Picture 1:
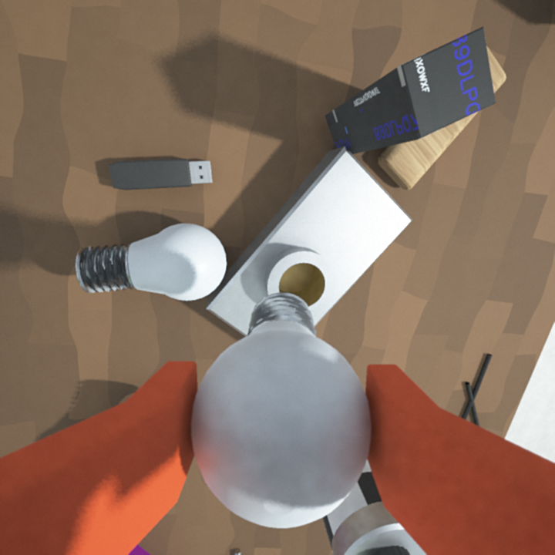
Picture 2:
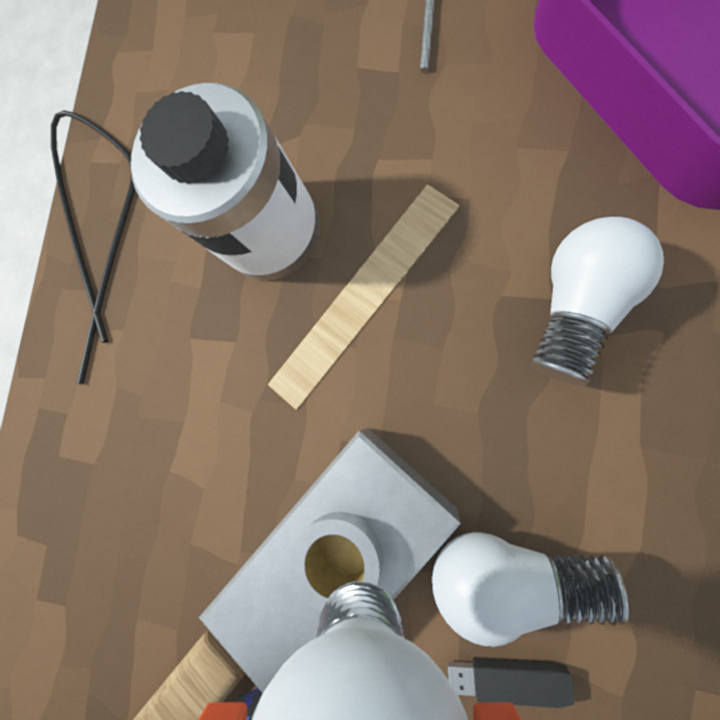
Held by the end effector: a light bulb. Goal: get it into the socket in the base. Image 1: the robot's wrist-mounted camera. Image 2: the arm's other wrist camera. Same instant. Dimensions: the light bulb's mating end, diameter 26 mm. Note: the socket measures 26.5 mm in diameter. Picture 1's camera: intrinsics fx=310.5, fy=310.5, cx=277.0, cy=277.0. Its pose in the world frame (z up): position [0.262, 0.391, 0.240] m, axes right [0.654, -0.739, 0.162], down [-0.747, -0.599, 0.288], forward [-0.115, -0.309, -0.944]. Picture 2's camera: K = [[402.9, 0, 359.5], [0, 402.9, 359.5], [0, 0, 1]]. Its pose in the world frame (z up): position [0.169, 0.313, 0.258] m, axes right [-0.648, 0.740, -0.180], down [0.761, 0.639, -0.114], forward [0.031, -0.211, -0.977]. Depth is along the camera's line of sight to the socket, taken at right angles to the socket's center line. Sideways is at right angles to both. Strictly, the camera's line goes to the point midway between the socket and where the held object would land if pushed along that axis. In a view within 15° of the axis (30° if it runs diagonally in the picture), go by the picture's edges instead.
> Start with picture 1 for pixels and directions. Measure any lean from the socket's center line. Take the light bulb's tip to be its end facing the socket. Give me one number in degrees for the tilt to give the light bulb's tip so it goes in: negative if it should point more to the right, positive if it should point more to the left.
+10°

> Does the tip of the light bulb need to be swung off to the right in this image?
No.

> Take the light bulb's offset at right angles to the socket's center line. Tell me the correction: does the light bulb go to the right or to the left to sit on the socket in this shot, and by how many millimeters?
To the right, 16.5 millimeters

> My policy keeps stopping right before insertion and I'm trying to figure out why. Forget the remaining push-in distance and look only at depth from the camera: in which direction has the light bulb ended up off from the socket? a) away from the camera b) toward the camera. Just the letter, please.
b

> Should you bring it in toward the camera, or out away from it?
Out away from it

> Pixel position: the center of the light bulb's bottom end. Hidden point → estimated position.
(281, 319)

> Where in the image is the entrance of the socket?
(302, 285)

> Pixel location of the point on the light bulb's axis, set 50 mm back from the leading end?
(281, 405)

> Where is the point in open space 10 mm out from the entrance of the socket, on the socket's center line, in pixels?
(306, 291)

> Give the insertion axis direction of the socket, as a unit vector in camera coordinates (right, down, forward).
[-0.16, -0.29, 0.94]

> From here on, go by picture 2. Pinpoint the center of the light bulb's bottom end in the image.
(359, 622)

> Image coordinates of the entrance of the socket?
(334, 566)

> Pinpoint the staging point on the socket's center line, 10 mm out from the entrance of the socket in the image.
(328, 576)

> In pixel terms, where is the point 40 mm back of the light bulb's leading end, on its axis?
(359, 713)

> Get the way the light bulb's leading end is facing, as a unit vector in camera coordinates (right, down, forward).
[0.00, 0.15, 0.99]

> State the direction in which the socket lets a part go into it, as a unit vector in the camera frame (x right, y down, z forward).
[0.18, 0.11, 0.98]

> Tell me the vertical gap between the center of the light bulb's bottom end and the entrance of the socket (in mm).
42.1 mm

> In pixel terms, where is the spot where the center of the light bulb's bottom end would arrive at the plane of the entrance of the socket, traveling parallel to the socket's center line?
(378, 569)

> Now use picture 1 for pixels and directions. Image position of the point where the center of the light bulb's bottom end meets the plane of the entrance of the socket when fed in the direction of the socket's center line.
(268, 287)
